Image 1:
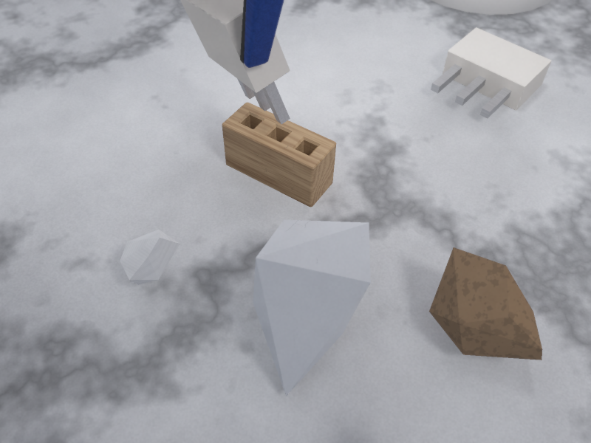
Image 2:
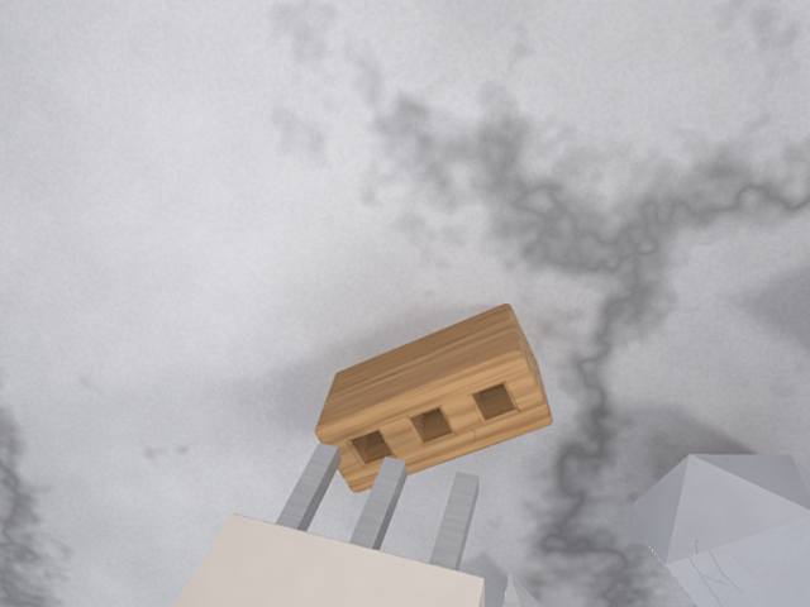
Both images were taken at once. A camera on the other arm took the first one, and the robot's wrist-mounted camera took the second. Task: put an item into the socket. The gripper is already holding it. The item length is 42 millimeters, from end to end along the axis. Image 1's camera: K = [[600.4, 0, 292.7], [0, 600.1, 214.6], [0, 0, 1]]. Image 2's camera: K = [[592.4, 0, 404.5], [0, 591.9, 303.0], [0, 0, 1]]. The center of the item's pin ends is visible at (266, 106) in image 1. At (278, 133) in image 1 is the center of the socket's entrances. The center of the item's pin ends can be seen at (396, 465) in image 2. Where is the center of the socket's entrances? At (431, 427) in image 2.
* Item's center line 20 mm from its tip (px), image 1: (245, 59)
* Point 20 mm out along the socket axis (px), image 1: (277, 88)
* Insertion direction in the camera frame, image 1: [-0.01, 0.64, 0.77]
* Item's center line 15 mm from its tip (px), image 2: (363, 547)
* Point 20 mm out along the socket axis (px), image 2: (426, 507)
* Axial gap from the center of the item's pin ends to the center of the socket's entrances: 0.9 cm
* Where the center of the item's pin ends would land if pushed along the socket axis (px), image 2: (400, 434)
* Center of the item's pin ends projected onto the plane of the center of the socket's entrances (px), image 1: (267, 125)

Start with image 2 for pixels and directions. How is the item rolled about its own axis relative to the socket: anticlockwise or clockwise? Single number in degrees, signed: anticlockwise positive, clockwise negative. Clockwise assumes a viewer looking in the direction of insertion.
-24

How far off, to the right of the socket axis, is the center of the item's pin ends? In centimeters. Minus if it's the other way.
-0.5

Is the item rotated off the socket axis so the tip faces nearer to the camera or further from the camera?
Nearer

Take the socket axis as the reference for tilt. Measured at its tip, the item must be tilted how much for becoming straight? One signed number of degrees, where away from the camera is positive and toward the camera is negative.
+16°

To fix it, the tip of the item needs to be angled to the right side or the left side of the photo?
It needs to be angled to the left side.

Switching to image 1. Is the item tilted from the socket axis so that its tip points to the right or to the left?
Right

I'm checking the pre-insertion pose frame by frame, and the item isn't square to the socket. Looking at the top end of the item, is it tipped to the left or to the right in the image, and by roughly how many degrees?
To the left, about 20°
